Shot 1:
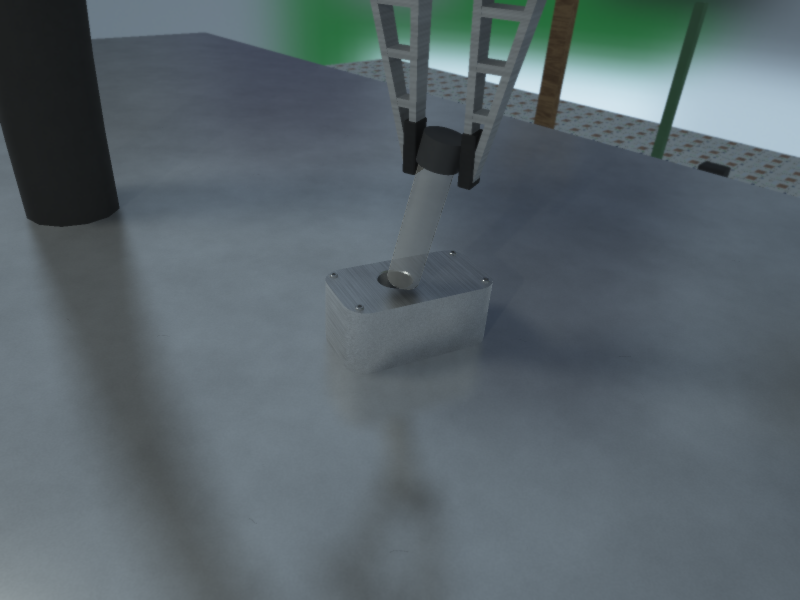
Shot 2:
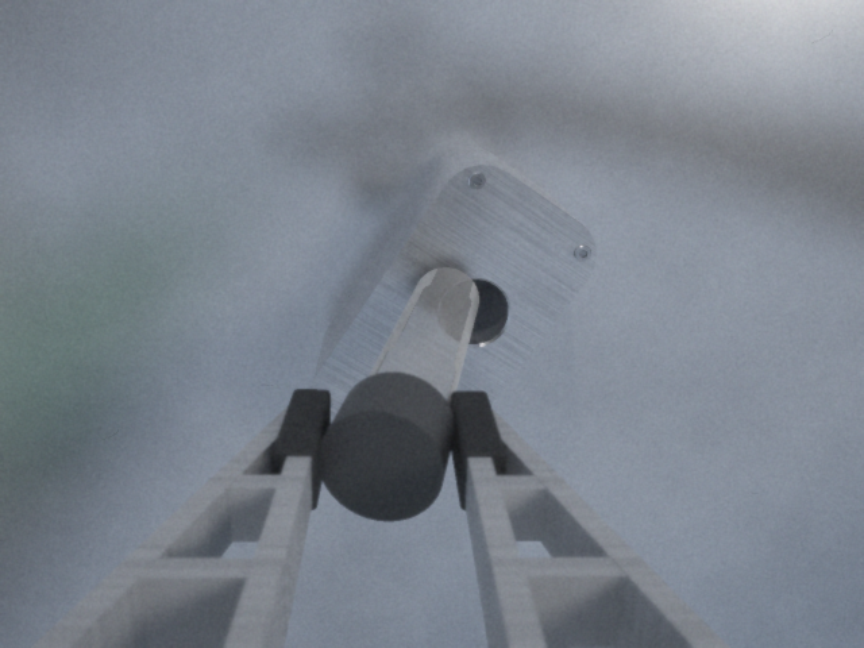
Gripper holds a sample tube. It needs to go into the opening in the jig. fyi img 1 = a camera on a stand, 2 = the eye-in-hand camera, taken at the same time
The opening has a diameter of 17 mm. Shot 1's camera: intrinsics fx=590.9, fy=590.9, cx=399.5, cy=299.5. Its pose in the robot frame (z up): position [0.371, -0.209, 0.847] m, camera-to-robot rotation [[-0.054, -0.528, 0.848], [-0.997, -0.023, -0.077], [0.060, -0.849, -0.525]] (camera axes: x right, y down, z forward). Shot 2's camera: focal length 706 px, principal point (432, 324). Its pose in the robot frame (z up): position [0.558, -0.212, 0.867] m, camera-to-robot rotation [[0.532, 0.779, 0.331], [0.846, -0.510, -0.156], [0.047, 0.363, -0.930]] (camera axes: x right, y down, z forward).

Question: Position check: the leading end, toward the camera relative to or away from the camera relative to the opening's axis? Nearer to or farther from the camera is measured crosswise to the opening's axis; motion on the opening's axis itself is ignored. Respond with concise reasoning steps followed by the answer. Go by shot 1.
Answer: Shot 1: leading end at (402, 280), opening at (395, 278)
Shot 2: leading end at (447, 297), opening at (474, 313)
Let g be the gap along the axis, d the offset away from shot 1's camera, and s the offset to the right in shot 1
s ≈ 3.6 mm
In shot 1 it looks -0.8 mm out along the axis: 0.87 g + 0.49 d = -0.8
In shot 2 it looks -5.5 mm out along the axis: 0.36 g + 0.92 d + 0.17 s = -5.5
Solving: g = 3.6 mm, d = -8.1 mm
So: Toward
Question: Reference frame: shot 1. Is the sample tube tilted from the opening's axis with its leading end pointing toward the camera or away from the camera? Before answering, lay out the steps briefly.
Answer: If it were straight, the sample tube would be seen about 60° from end-on
It's seen about 56° from end-on
Its tail end leans 60 - 56 = 4° toward the camera, so its leading end points away from the camera
So: Away
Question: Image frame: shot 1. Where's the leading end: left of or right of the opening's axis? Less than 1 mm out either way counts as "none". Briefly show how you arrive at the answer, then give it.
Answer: Leading end at (402, 280), opening at (395, 278)
Gap along the axis ≈ 3.8 mm
Pushed straight in, it lands at (402, 287)
Its miss has a component of 7.5 px right
Scale that way ≈ 2.09 px/mm
Offset = 7.5 / 2.09 = 3.6 mm
So: Right
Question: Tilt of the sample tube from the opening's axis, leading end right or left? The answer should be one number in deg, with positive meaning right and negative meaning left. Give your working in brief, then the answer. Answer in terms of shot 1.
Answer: Leading end at (402, 280)
50 mm back along its center line: (431, 185)
If it were straight, that would be at (410, 178)
The difference has a component of 21.4 px right
At about 2.37 px/mm, that's 21.4 / 2.37 = 9.0 mm
Its tail end leans asin(9.0 / 50) = 10° that way, so its leading end points left
So: -10
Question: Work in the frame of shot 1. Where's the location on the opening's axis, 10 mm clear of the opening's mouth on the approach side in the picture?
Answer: (396, 260)
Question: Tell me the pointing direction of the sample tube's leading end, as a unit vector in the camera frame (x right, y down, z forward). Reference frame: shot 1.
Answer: [-0.24, 0.78, 0.58]
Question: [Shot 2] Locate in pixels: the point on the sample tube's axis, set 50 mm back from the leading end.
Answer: (408, 395)
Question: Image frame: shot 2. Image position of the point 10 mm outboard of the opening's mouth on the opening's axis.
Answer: (478, 328)
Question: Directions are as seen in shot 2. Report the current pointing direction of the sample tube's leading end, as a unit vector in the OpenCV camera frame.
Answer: [0.15, -0.37, 0.92]
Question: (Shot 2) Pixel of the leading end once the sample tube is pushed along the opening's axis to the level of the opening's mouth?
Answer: (446, 292)
